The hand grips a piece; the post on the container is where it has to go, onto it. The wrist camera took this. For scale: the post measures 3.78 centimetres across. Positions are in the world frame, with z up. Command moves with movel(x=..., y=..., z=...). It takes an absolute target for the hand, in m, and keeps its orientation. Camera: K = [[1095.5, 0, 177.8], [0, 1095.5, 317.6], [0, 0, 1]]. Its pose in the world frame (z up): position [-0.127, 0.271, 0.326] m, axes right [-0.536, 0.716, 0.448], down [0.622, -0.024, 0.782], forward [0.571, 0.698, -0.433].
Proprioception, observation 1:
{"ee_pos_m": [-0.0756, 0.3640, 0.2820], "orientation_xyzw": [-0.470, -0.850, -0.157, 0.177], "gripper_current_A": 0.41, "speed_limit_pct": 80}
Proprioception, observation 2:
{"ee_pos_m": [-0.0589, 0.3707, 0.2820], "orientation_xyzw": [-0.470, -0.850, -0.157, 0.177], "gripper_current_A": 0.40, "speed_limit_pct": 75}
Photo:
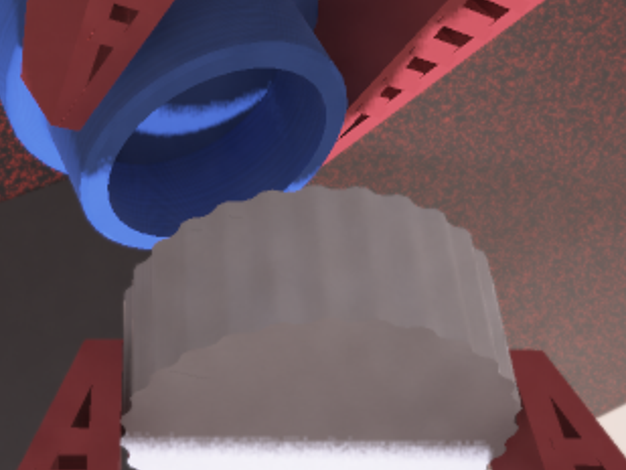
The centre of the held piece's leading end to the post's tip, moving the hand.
movel(x=-0.0590, y=0.3728, z=0.2565)

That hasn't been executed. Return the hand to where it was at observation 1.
movel(x=-0.0756, y=0.3640, z=0.2820)
